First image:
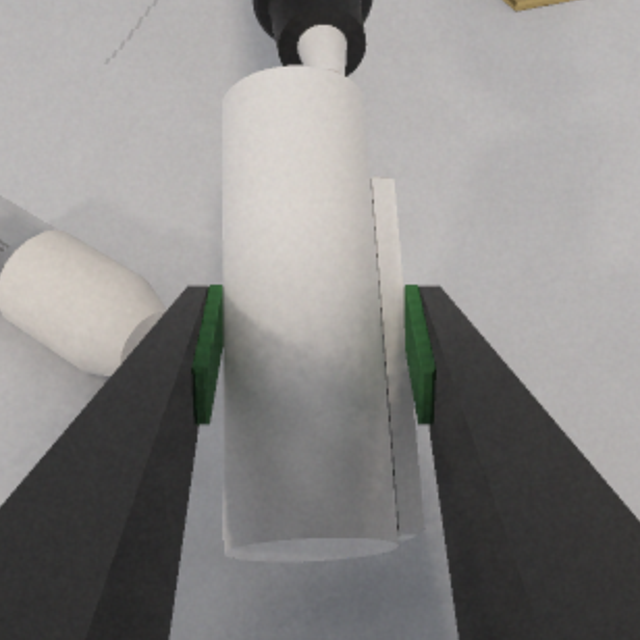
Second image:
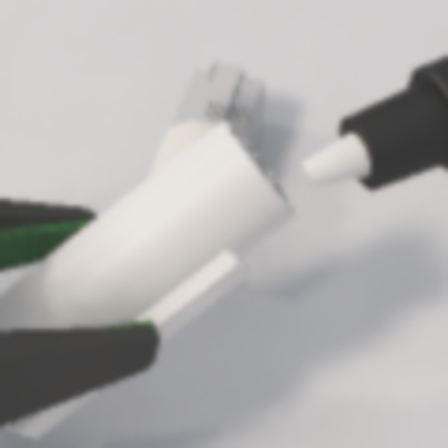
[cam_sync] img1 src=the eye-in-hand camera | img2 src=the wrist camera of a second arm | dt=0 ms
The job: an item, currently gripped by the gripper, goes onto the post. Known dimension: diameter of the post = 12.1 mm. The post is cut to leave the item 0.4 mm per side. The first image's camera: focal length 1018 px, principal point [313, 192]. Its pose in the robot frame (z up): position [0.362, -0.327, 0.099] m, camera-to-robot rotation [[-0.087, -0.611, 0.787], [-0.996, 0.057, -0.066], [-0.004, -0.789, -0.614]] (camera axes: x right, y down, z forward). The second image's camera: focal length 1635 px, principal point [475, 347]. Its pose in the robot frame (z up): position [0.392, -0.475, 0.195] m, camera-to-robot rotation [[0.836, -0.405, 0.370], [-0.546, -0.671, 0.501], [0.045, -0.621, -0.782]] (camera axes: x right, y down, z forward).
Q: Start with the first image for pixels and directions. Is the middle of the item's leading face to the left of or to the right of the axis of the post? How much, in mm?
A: 4.4 mm left
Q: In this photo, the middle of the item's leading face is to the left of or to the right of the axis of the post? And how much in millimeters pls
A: 4.4 mm left
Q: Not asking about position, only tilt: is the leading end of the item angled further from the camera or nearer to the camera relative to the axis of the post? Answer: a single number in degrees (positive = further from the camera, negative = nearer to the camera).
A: -25
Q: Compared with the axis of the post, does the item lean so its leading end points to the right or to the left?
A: right
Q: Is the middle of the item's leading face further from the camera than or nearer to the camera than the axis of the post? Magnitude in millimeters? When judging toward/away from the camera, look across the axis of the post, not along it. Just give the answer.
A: 0.6 mm nearer
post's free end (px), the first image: [328, 82]
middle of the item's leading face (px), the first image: [293, 103]
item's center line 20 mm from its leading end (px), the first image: [300, 268]
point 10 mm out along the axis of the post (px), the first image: [337, 130]
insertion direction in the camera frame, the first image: [-0.09, -0.61, 0.79]
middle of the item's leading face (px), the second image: [262, 168]
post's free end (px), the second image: [305, 176]
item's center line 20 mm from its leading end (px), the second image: [144, 258]
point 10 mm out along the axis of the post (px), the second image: [239, 204]
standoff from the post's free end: 4.3 mm
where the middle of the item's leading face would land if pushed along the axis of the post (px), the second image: [289, 156]
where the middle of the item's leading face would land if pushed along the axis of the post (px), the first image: [291, 83]
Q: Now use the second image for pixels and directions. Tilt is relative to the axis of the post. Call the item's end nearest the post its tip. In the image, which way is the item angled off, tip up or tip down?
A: Tip up
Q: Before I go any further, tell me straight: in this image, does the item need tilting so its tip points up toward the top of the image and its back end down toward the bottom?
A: No
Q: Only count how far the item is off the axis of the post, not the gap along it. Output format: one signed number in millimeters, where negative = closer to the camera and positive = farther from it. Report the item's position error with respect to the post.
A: 2.9
